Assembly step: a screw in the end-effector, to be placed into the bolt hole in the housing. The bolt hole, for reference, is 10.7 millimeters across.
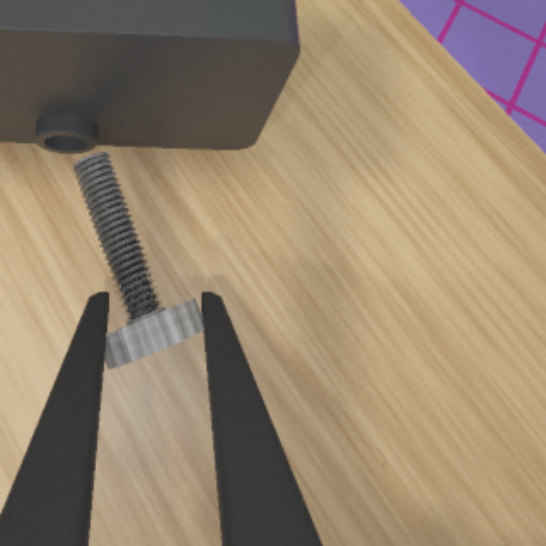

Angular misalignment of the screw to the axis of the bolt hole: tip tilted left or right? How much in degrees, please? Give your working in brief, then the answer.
Tip at (90, 159)
30 mm back along its center line: (132, 276)
If it were straight, that would be at (81, 283)
The difference has a component of 50.9 px right
At about 4.31 px/mm, that's 50.9 / 4.31 = 11.8 mm
Its rear end leans asin(11.8 / 30) = 23° that way, so its tip points left
Final answer: left, 23 deg

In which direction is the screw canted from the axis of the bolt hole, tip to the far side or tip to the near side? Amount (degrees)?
near side, 4 deg

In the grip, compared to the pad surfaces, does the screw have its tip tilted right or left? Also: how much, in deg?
left, 21 deg

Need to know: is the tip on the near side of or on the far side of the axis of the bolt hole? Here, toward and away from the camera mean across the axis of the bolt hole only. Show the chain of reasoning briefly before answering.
Tip at (90, 159), bolt hole at (65, 143)
Gap along the axis ≈ 3.0 mm
Pushed straight in, it lands at (91, 148)
Its miss has a component of 2.9 px to the far side
Scale that way ≈ 1.42 px/mm
Offset = 2.9 / 1.42 = 2.0 mm
Final answer: far side

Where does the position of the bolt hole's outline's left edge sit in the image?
(44, 142)

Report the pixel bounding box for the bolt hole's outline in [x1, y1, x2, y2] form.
[44, 135, 87, 151]

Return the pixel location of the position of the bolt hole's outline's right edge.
(87, 145)

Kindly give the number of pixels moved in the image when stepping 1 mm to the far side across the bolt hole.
1.4

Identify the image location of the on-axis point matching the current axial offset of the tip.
(64, 155)
